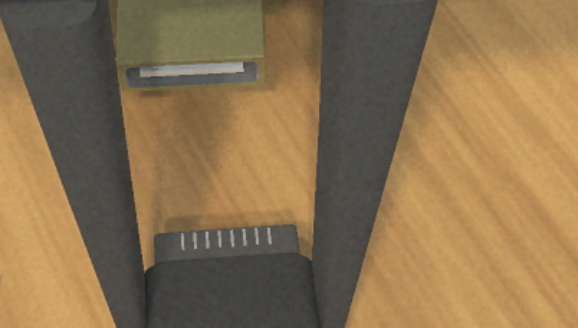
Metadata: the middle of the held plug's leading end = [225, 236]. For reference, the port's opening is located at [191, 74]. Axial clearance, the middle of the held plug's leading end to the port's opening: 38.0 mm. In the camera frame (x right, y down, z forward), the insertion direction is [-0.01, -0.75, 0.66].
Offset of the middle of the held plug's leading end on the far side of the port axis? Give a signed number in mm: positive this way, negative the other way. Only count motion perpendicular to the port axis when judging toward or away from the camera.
0
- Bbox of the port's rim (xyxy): [124, 61, 258, 87]
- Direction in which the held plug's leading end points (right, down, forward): [-0.05, -0.75, 0.66]
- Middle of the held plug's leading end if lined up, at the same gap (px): [194, 236]
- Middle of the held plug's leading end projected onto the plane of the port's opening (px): [219, 74]
